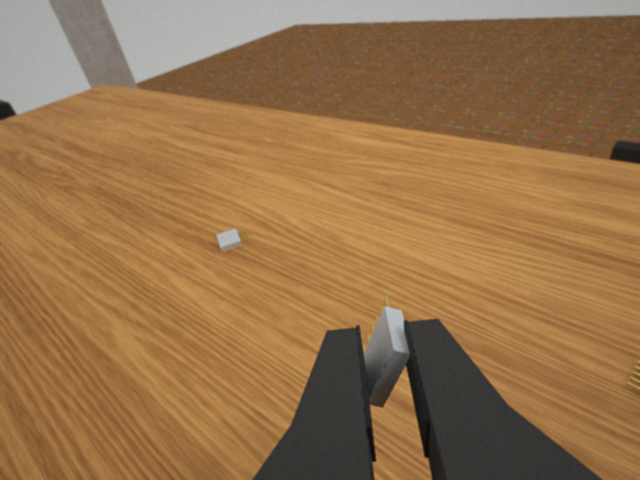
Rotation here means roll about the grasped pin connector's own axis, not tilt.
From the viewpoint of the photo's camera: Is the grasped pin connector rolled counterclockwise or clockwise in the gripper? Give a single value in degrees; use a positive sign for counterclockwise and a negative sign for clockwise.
-25

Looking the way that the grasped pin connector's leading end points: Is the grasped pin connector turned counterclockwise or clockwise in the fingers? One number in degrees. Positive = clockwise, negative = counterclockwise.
25
